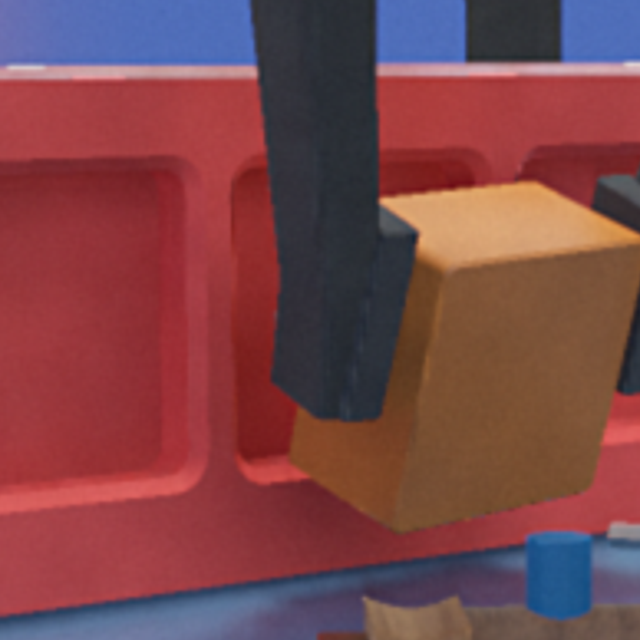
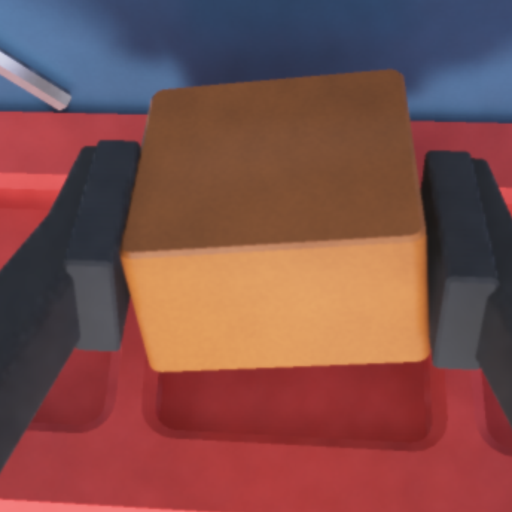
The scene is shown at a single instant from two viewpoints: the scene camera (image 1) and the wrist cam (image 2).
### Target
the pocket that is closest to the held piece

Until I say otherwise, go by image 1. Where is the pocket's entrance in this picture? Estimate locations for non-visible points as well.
(367, 311)
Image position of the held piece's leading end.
(413, 321)
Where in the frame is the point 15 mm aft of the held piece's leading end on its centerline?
(485, 362)
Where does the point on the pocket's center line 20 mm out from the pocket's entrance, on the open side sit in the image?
(451, 321)
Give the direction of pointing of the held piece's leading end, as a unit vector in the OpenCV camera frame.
[-0.67, -0.38, 0.64]
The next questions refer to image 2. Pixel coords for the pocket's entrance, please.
(294, 302)
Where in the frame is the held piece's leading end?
(288, 270)
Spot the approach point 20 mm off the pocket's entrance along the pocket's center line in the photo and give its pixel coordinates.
(297, 243)
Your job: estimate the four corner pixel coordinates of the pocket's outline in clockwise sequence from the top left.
(175, 187), (420, 195), (435, 439), (151, 424)
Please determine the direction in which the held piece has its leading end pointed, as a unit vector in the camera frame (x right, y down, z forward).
[0.16, 0.80, 0.58]
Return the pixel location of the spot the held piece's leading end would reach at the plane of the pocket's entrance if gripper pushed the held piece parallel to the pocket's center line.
(287, 298)
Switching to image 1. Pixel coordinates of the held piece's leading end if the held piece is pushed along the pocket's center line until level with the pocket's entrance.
(373, 316)
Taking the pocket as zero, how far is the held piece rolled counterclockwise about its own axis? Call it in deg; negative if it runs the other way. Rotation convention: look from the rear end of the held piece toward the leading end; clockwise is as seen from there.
1
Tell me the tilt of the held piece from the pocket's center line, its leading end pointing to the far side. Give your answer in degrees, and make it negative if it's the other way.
-11
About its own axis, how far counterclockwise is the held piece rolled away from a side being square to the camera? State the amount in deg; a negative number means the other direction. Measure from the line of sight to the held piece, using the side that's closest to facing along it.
27
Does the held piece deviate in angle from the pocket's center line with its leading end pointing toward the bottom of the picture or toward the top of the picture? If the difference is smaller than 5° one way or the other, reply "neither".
up
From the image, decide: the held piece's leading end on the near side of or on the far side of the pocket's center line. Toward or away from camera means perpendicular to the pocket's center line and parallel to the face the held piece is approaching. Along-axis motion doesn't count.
far side
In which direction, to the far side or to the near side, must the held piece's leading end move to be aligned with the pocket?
near side
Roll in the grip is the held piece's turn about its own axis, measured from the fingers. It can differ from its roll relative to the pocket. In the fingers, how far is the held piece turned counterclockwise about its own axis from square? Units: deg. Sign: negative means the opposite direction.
0
